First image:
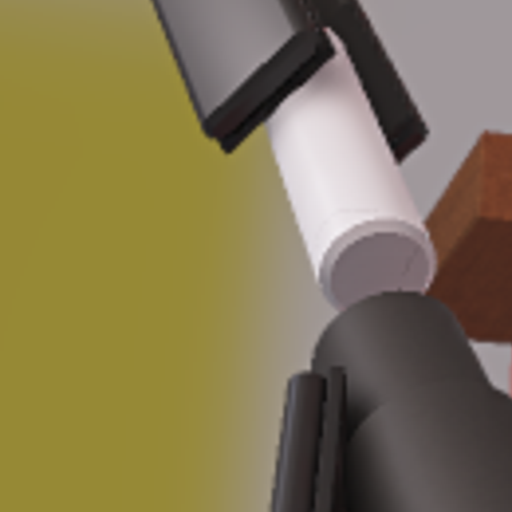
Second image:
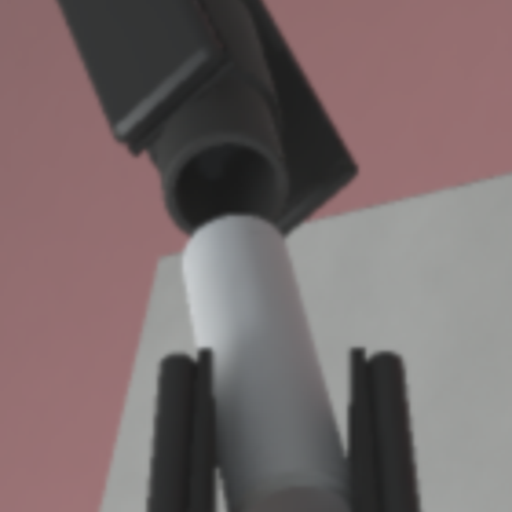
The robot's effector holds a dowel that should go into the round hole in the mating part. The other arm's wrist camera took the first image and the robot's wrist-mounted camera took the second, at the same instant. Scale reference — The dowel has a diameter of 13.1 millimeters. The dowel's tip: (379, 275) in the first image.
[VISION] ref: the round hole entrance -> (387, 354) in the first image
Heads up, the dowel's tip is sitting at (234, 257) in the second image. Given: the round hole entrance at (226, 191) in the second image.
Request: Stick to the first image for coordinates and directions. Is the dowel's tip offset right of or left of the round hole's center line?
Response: right
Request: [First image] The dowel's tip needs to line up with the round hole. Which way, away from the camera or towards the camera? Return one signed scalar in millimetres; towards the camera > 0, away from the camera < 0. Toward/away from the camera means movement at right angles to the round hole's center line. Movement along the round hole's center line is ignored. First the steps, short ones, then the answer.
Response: The first image: tip at (379, 275), round hole at (387, 354)
The second image: tip at (234, 257), round hole at (226, 191)
Let g be the gap along the axis, d the offset away from the first image's camera, and s the offset to the right in the first image
s ≈ 2.9 mm
In the first image it looks 8.1 mm out along the axis: 0.63 g - 0.78 d + 0.01 s = 8.1
In the second image it looks -0.8 mm across the axis (right is positive): 0.98 d + 0.22 s = -0.8
Solving: g = 11.0 mm, d = -1.5 mm
Answer: -1.5
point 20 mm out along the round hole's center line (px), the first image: (340, 253)
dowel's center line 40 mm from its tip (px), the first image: (310, 98)
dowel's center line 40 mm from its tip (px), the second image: (282, 466)
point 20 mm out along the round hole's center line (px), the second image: (244, 270)
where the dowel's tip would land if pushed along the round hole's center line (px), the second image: (225, 214)
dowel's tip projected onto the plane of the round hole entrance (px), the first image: (408, 332)
